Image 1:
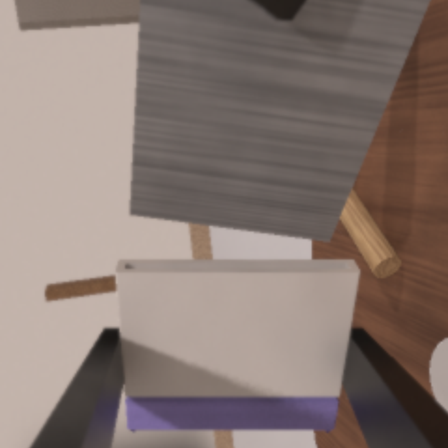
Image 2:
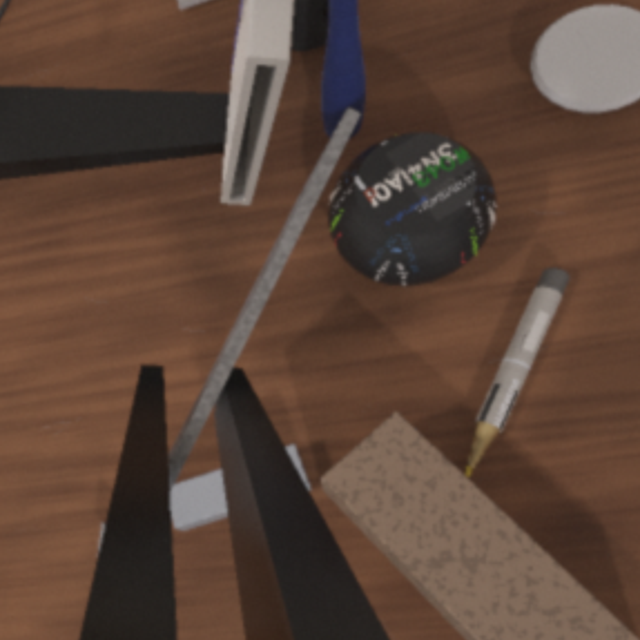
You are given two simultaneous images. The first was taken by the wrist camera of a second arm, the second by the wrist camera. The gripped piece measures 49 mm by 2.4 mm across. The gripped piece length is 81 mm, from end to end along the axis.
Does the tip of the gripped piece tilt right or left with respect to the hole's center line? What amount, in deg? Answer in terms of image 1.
Left, 9°
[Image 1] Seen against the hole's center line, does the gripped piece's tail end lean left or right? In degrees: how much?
Right, 9°
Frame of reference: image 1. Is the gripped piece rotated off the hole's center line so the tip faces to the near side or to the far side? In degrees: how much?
Far side, 21°
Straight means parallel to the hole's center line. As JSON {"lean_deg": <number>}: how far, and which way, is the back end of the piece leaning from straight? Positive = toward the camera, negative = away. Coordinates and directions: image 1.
{"lean_deg": 21}
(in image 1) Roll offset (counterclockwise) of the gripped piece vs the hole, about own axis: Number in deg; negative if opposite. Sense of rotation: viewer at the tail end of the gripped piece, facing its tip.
-2
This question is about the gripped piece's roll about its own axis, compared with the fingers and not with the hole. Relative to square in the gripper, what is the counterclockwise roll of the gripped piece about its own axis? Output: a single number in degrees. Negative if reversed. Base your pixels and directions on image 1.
2
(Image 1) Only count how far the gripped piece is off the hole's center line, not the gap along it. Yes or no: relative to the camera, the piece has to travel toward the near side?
Yes
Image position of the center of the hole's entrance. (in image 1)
[236, 265]
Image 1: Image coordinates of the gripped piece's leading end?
[230, 226]
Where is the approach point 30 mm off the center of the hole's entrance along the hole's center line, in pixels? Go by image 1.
[242, 123]
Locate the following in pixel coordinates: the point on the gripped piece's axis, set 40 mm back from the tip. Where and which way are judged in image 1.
[268, 61]
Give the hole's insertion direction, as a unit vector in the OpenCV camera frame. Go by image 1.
[0.00, 0.84, 0.54]
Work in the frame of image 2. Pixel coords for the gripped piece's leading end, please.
[322, 165]
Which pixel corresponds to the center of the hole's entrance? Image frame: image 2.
[248, 144]
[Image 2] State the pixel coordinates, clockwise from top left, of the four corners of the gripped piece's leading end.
[348, 106], [361, 112], [304, 206], [295, 202]
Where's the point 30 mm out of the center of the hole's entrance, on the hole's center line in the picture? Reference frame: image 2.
[237, 281]
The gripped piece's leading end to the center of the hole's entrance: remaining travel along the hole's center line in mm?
3.9 mm
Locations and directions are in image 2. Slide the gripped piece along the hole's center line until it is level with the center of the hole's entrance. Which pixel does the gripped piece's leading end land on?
[323, 147]
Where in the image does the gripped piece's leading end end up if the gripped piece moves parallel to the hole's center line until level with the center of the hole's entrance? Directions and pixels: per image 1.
[230, 241]
